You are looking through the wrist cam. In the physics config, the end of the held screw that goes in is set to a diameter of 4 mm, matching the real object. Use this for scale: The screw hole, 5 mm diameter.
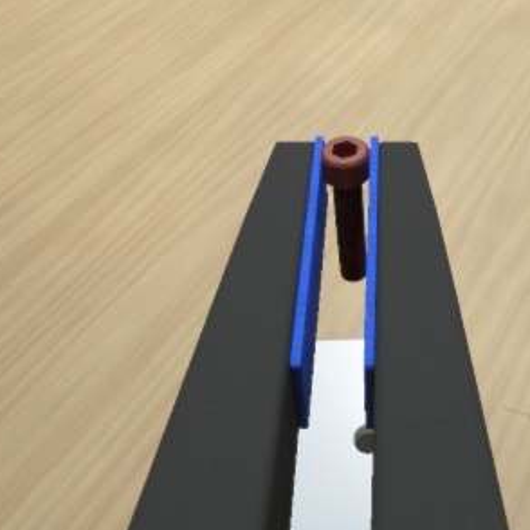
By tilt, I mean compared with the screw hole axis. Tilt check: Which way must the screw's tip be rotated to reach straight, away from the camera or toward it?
The tip must be rotated 4° away from the camera.
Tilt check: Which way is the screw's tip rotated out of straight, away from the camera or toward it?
The tip is rotated 4° toward the camera.
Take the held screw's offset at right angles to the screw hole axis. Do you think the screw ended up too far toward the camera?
No
